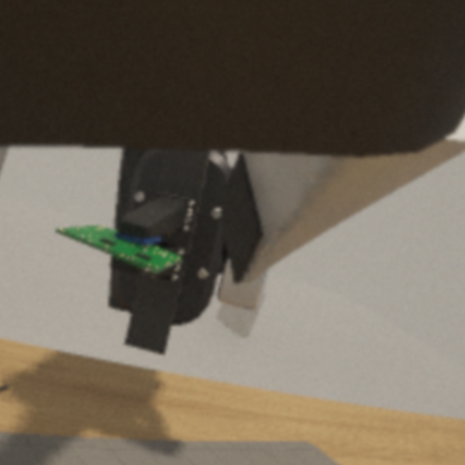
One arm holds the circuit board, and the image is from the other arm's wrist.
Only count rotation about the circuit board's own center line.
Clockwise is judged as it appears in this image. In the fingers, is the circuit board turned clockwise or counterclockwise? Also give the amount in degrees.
8 degrees clockwise
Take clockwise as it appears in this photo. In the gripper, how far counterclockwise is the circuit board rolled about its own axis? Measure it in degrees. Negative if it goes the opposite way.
-8
